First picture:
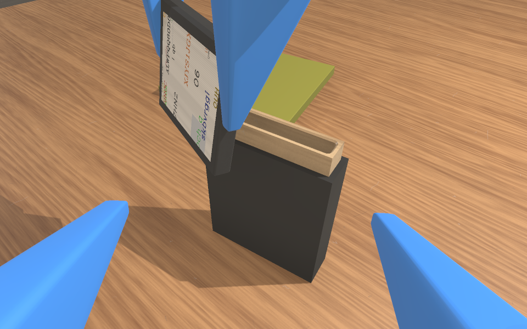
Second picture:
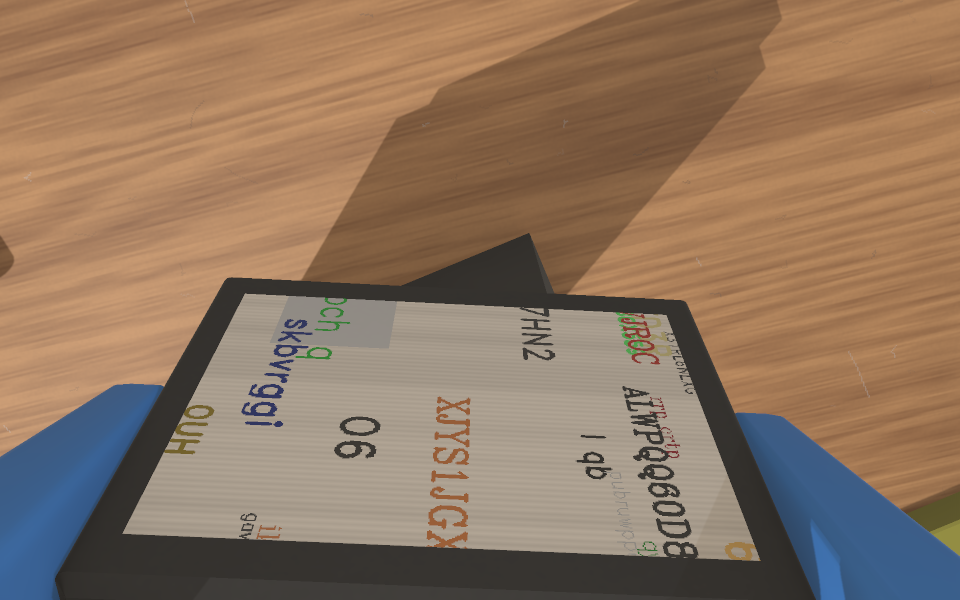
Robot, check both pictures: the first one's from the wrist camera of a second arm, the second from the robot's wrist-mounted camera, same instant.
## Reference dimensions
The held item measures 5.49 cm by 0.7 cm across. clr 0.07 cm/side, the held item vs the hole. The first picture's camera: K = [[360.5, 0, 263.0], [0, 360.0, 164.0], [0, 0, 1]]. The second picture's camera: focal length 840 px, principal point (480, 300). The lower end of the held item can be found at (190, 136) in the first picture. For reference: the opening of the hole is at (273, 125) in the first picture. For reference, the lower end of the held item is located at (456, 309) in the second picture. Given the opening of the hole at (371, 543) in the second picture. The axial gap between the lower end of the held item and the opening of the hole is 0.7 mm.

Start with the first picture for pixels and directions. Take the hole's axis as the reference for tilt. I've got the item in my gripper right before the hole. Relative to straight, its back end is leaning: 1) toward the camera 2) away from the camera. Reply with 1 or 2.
2

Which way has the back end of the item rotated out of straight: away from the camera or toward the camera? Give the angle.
Away from the camera, 5°

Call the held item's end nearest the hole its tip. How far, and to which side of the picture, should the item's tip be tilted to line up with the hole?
9° to the right

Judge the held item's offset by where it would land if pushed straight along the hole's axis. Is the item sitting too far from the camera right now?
No

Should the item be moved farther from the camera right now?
Yes

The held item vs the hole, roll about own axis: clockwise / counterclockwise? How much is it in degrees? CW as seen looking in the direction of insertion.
Clockwise, 26°

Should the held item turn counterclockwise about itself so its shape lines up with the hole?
Yes

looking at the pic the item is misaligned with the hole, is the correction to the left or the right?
to the right

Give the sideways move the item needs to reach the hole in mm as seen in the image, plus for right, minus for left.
+34.8 mm

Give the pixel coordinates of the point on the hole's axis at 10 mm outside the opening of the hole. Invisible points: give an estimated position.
(274, 105)

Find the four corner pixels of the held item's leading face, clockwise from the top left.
(161, 106), (171, 105), (226, 173), (214, 176)

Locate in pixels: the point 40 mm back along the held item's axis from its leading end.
(198, 39)

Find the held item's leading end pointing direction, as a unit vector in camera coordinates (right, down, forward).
[-0.18, 0.79, 0.58]

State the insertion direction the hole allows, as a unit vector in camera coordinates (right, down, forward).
[-0.02, 0.75, 0.66]

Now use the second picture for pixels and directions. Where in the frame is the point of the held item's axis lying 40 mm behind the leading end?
(444, 559)

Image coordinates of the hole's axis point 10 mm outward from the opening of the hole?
(362, 591)

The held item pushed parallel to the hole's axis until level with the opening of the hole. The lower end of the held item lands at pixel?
(456, 307)

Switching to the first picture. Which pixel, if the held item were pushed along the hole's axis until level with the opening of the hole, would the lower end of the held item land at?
(191, 138)
